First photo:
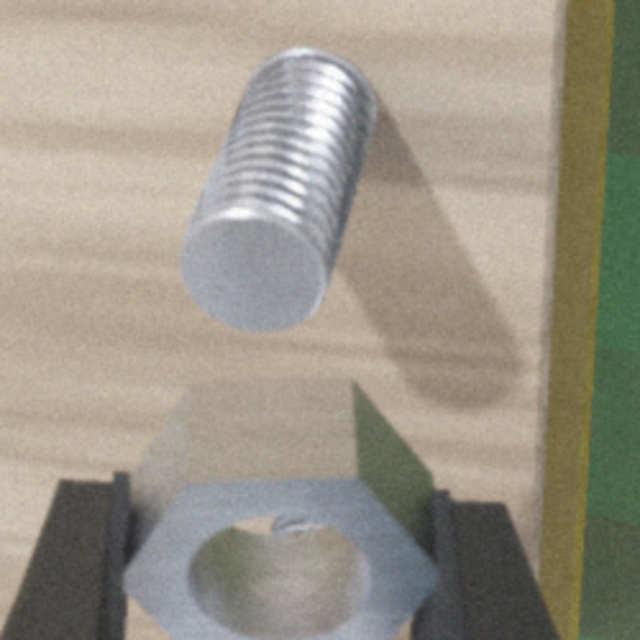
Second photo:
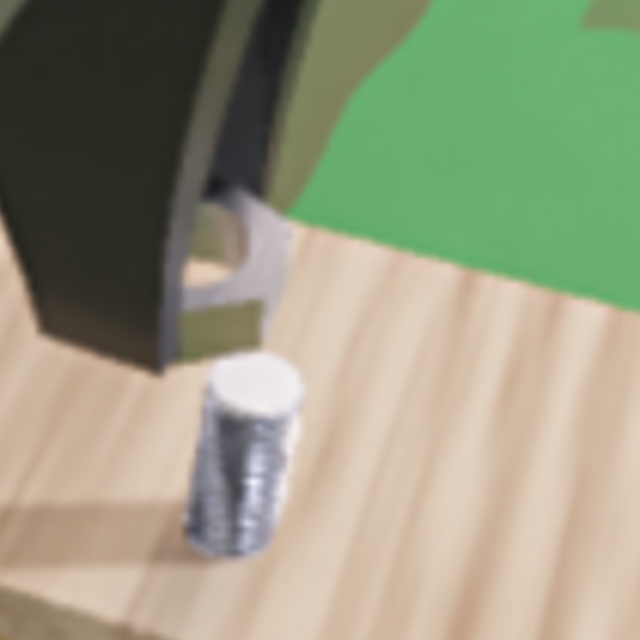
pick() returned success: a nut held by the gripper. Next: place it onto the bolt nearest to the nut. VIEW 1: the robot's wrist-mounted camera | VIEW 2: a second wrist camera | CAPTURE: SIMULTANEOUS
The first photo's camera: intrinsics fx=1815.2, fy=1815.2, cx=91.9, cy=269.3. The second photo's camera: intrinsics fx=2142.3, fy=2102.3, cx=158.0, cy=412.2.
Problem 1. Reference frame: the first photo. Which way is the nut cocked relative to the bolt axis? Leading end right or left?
left
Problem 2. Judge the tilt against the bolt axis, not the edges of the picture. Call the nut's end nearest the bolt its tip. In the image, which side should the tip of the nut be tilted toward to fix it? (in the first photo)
Right
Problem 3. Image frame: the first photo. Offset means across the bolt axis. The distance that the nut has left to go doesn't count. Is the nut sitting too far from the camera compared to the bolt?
Yes
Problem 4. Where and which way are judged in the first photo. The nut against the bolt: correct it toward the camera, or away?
toward the camera
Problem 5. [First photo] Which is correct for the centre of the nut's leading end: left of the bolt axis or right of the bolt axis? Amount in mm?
right, 4.3 mm
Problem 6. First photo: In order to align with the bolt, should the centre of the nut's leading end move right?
no
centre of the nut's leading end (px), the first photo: (277, 475)
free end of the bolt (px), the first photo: (250, 275)
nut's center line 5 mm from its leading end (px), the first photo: (278, 551)
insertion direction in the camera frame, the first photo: [0.27, -0.57, 0.77]
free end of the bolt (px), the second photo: (255, 381)
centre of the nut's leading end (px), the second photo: (193, 301)
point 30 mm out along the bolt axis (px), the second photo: (314, 68)
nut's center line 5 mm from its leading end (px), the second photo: (194, 258)
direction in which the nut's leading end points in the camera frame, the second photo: [0.00, 0.61, 0.79]
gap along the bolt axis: 8.7 mm
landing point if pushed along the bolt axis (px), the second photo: (180, 385)
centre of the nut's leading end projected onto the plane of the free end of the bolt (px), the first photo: (310, 364)
